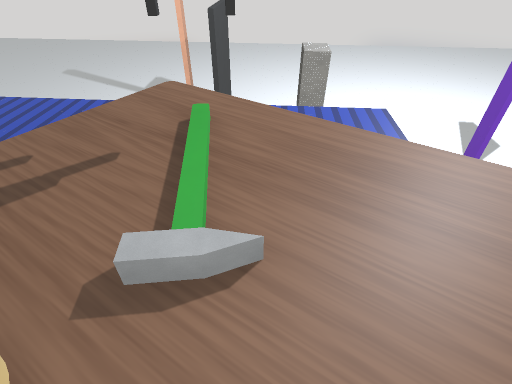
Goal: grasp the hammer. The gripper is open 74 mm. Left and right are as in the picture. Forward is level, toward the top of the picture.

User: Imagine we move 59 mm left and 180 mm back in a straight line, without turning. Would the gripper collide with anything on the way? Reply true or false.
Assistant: false
